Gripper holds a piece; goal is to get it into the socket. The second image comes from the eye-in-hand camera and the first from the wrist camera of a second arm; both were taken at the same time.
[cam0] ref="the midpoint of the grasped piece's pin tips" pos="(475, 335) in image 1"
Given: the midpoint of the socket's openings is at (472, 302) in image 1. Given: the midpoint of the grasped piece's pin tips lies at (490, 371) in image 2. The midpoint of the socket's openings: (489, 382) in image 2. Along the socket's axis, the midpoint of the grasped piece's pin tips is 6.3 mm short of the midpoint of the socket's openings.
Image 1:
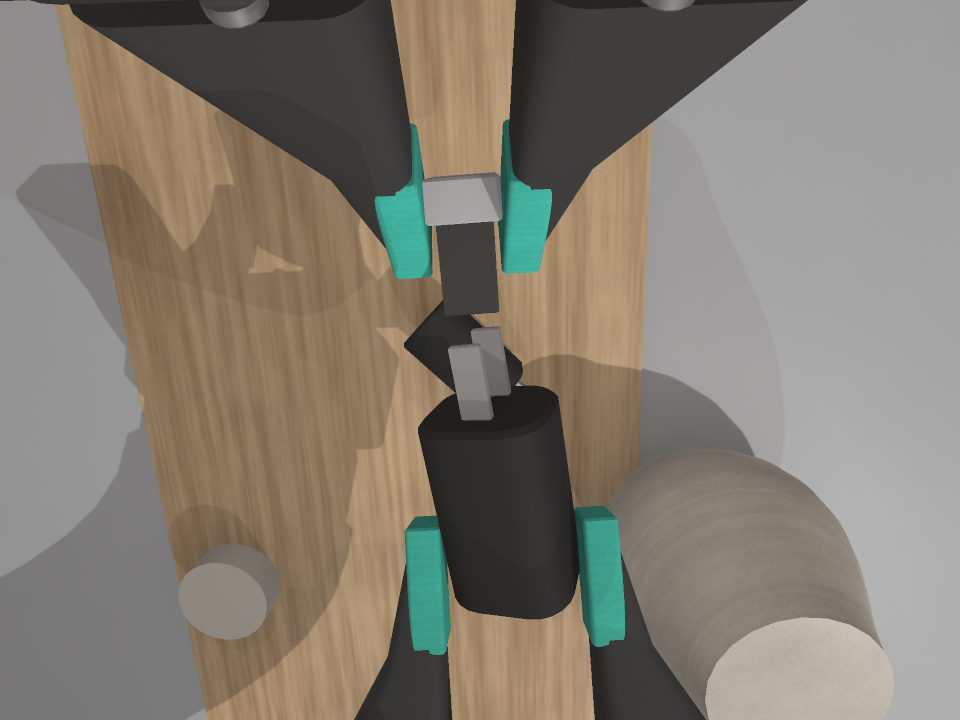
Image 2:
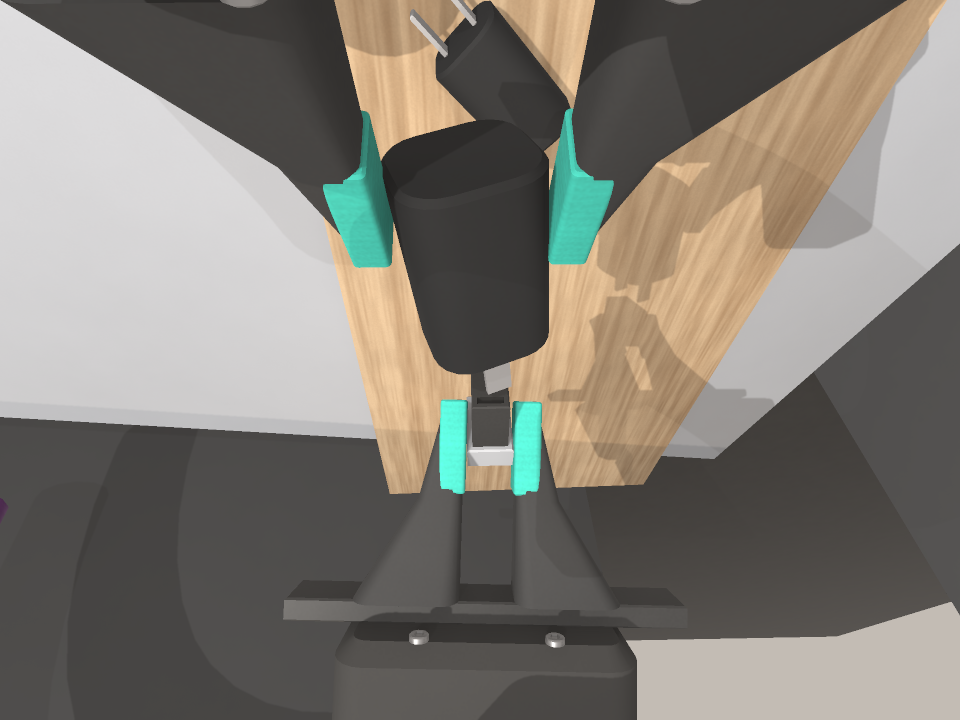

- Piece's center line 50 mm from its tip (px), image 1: (513, 546)
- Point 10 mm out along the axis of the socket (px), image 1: (476, 349)
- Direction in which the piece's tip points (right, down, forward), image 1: [-0.17, -0.95, -0.27]
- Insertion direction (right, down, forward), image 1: [-0.07, -0.93, -0.36]
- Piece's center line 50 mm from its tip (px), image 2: (466, 199)
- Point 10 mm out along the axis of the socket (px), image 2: (489, 355)
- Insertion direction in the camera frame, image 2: [0.00, 0.72, 0.69]
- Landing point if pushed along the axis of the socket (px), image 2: (489, 388)
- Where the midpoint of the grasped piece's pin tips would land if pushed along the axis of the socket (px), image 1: (472, 305)

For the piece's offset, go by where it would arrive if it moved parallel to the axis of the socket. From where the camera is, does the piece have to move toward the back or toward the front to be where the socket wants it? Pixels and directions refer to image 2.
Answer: back

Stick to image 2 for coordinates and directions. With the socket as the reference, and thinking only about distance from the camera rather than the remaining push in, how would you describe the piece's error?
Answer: Closer to the camera than the target

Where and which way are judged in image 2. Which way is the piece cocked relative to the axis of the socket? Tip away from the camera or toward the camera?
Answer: Away

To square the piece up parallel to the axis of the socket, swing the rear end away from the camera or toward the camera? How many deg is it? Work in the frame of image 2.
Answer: Away, 5°

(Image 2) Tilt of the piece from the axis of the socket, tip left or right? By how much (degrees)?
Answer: Right, 5°

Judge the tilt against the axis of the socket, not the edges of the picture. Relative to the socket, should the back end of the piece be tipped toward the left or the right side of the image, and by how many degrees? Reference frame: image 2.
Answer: Toward the right side, 5 degrees

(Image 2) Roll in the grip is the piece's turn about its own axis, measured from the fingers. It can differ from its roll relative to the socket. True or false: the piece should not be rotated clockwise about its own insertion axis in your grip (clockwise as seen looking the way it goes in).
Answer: False

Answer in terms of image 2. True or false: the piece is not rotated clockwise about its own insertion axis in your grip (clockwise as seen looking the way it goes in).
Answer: True

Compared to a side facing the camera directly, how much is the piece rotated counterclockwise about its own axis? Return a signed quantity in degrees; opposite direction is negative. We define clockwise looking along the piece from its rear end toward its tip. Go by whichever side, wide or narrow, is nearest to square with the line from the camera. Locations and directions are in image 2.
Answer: 15

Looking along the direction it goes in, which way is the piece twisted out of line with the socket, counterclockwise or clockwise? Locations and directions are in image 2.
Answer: It's twisted 19° counterclockwise out of line.

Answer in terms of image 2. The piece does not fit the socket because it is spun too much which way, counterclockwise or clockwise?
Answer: counterclockwise
